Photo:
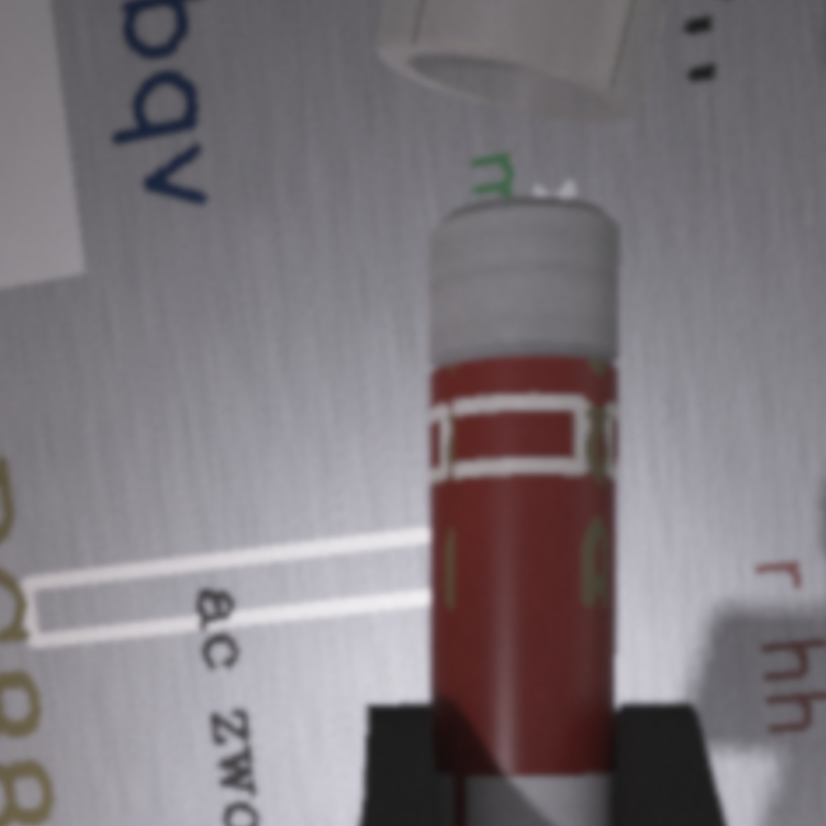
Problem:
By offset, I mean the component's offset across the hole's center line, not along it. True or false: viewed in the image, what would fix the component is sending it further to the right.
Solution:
False

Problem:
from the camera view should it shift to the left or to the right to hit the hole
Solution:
to the left

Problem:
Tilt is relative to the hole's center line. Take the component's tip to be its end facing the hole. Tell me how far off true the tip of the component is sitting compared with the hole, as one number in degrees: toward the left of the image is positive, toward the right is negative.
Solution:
13°

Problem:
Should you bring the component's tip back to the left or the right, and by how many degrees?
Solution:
The right, 13°

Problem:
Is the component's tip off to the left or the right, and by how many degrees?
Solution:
The left, 13°

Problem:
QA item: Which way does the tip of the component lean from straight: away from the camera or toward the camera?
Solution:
The tip leans 10° away from the camera.

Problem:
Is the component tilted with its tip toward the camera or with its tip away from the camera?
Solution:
It's tilted 10° with its tip away from the camera.
